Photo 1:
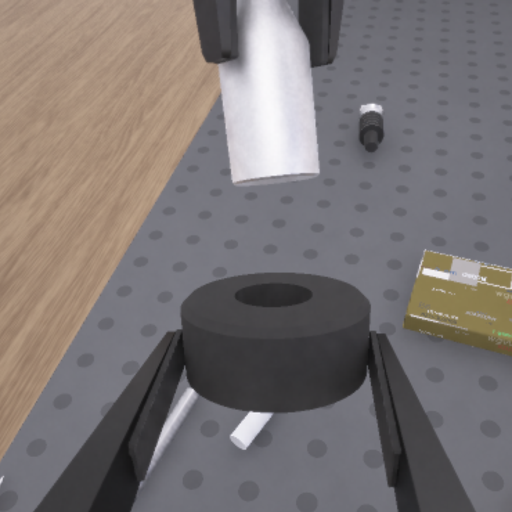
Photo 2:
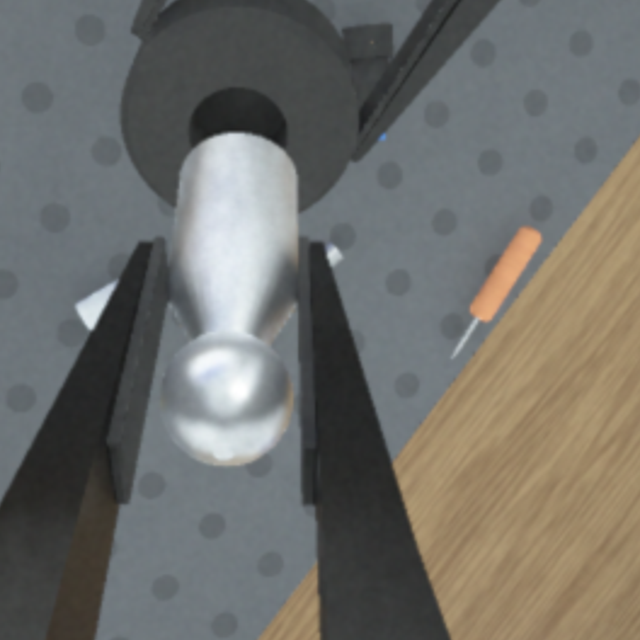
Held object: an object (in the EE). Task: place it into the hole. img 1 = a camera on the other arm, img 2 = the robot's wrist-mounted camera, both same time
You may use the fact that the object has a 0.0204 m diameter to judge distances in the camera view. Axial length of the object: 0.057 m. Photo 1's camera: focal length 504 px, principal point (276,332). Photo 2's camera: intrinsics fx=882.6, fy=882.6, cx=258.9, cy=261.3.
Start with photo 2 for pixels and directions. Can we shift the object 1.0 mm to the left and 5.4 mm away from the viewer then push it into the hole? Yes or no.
No. Tilt the object's rear end 10° toward the viewer, pivoting on its leading end. Then make that move, and push it straight in.
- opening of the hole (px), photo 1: (273,294)
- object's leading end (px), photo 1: (276,180)
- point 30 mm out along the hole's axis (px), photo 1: (271,176)
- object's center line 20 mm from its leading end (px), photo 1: (266,88)
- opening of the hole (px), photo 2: (238,134)
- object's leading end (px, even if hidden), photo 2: (238,179)
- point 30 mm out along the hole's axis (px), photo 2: (230,206)
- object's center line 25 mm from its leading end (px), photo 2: (233,279)
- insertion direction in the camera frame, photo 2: [0.03, -0.55, 0.83]
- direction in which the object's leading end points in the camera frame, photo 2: [0.02, -0.69, 0.72]
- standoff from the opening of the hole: 29.5 mm
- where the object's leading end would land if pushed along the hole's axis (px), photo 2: (245,110)
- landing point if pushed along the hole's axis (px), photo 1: (278,300)
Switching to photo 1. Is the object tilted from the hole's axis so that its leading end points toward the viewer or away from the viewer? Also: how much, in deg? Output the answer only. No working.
toward, 9°
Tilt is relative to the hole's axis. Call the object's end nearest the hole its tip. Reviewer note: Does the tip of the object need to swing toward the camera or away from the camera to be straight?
The tip needs to swing 9° away from the camera.
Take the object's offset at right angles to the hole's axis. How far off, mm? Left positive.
-1.1 mm
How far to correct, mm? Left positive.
1.1 mm
